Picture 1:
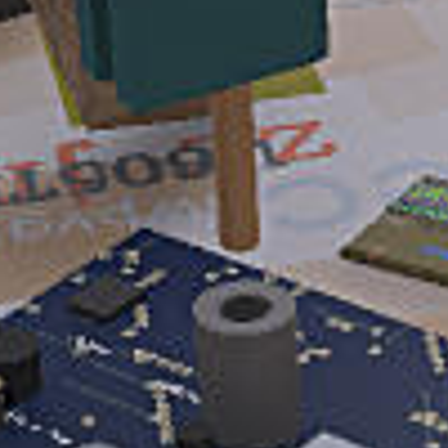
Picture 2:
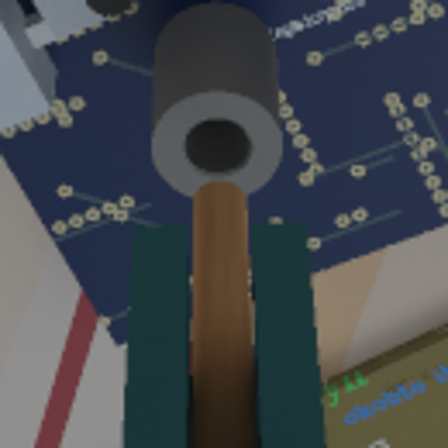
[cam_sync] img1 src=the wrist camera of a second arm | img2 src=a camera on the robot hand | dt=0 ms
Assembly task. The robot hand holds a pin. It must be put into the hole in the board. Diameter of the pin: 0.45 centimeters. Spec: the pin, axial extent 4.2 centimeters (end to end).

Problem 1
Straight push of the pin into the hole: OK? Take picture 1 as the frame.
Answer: Yes. It's lined up and straight, so push it straight in.
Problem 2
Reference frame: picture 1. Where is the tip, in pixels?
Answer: (239, 244)
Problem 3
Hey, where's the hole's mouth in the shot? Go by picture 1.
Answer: (244, 307)
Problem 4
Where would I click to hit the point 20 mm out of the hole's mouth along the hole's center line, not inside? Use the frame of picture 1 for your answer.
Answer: (234, 145)
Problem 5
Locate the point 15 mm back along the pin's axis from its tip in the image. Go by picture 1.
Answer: (232, 119)
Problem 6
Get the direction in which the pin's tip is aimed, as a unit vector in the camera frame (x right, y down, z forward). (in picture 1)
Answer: [0.05, 0.81, 0.58]
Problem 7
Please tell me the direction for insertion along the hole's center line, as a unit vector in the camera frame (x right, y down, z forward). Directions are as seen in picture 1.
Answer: [0.06, 0.81, 0.58]
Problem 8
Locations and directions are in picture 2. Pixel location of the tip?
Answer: (219, 200)
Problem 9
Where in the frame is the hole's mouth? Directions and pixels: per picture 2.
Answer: (216, 147)
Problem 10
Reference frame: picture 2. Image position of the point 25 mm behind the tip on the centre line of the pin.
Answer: (223, 407)
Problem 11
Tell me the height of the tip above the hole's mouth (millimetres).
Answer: 8.0 mm
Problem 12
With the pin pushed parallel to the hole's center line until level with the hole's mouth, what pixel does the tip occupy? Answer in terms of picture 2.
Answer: (218, 146)
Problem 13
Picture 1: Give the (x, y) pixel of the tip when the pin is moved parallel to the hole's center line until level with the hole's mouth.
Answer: (243, 306)
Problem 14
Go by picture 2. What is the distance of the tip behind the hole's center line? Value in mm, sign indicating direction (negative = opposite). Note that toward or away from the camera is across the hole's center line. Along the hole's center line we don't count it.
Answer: -0.1
